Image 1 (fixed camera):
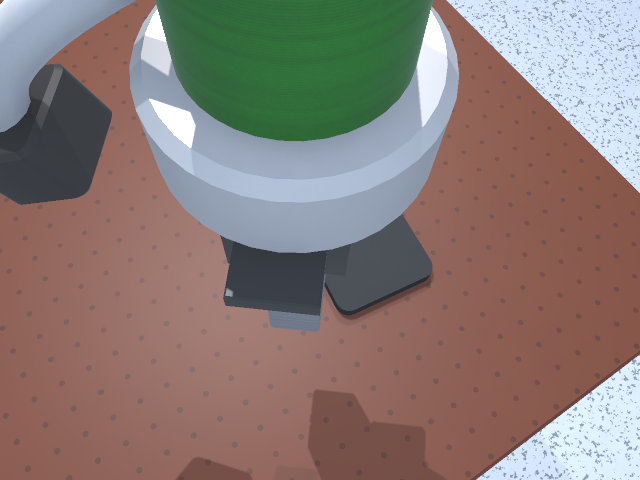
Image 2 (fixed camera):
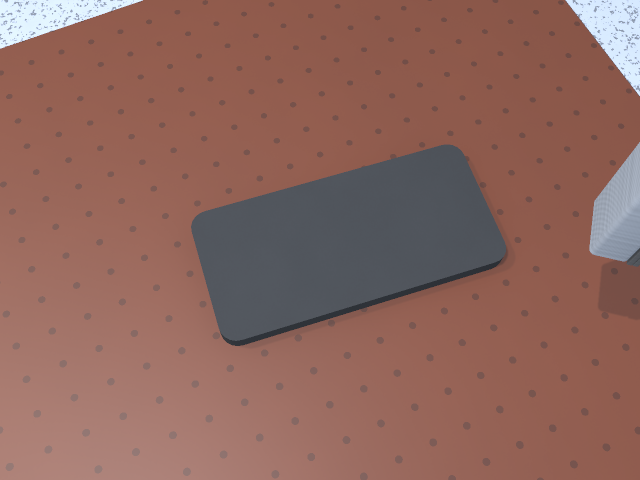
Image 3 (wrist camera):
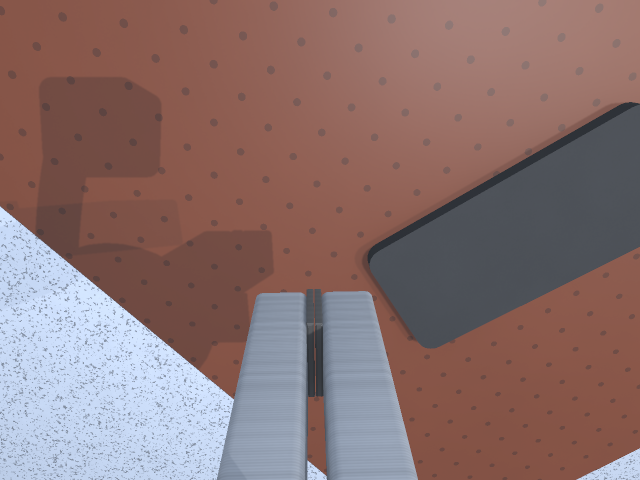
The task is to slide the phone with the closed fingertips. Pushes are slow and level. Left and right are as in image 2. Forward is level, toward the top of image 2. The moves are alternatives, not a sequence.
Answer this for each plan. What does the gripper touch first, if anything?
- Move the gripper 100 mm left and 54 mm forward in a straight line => Nothing
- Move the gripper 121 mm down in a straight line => The table
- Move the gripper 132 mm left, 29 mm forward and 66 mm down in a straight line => Nothing
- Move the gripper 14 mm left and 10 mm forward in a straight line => Nothing
